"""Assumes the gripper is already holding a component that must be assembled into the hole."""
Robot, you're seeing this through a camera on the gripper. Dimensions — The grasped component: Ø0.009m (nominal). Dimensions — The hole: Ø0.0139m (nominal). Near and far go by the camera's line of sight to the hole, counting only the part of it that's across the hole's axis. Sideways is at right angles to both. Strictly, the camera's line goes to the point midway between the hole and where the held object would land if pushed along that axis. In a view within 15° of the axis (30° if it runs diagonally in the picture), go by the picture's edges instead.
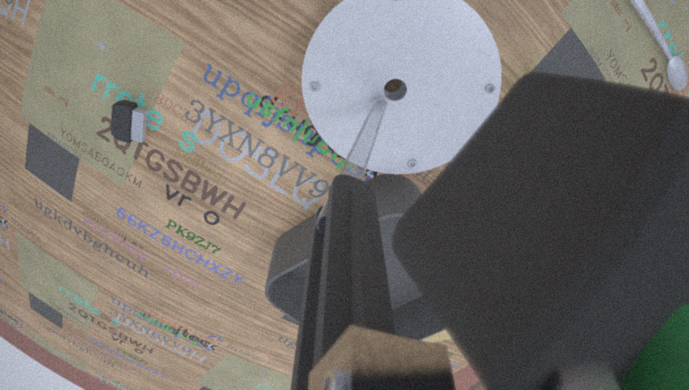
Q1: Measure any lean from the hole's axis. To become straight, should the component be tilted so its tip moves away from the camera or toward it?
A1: It should be tilted so its tip moves toward the camera.
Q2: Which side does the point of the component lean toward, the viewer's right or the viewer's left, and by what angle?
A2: The viewer's right, 11°
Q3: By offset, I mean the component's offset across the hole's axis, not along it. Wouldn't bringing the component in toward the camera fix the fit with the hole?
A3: Yes
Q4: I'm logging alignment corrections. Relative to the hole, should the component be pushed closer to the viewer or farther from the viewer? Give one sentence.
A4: It should be pushed closer to the viewer.
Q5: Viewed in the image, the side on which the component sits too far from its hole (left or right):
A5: Left
